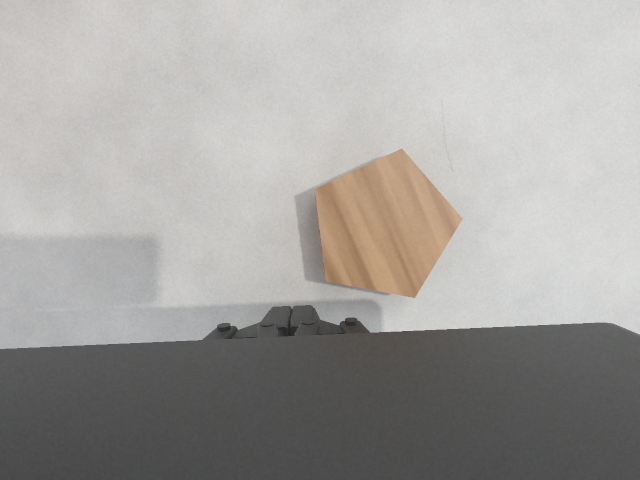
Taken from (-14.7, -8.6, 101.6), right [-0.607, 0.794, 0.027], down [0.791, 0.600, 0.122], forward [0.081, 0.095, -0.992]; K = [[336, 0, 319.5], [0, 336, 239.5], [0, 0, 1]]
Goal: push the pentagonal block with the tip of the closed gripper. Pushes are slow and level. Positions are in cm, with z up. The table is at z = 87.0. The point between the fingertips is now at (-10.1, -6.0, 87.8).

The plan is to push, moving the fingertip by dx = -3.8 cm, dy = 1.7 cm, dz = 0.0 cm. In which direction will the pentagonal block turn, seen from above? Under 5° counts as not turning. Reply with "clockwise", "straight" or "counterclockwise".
counterclockwise
